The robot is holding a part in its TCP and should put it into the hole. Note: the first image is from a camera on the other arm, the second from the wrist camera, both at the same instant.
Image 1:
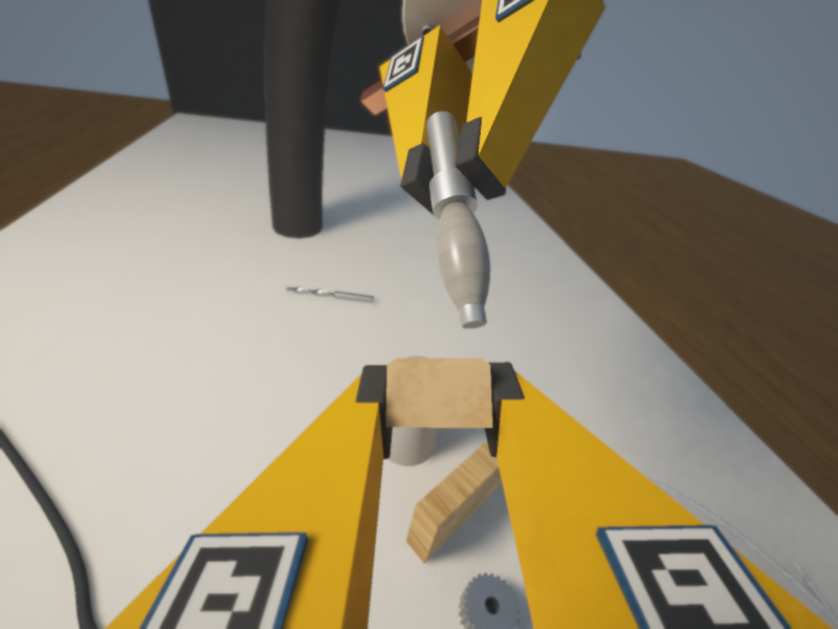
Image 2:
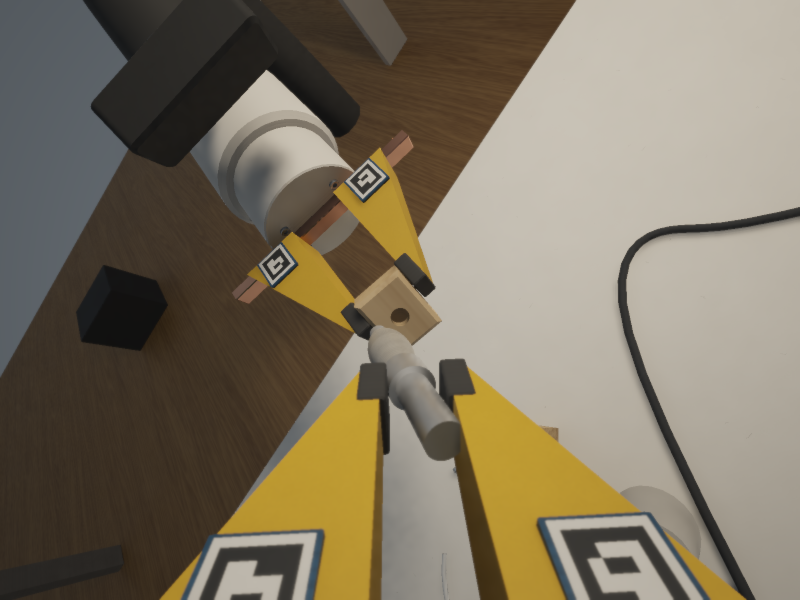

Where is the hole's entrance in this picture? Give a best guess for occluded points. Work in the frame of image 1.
(439, 363)

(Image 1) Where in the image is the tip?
(474, 325)

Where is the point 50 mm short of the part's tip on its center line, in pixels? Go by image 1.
(449, 175)

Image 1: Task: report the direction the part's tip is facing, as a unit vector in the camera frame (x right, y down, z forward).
[0.11, 0.94, -0.33]

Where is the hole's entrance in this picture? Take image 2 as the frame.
(400, 317)

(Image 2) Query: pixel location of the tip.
(378, 333)

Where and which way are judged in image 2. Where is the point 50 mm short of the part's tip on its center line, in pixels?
(416, 394)

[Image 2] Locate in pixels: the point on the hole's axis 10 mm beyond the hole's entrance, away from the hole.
(402, 324)

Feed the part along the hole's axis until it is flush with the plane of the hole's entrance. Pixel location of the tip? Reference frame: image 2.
(377, 325)

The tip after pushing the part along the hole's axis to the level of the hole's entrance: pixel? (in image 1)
(475, 362)

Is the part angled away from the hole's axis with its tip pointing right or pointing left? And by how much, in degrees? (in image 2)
Left, 9 deg

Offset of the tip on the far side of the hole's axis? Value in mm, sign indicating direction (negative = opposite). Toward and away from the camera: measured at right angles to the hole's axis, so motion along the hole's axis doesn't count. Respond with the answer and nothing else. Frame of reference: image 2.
1.3

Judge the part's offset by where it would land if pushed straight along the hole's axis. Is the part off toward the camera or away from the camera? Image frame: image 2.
away from the camera

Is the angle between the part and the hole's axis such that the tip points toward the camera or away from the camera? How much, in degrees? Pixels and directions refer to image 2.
Toward, 2 deg

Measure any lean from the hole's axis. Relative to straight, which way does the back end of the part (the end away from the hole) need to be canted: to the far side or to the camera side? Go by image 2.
Camera side

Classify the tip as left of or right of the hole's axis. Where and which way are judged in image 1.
Right
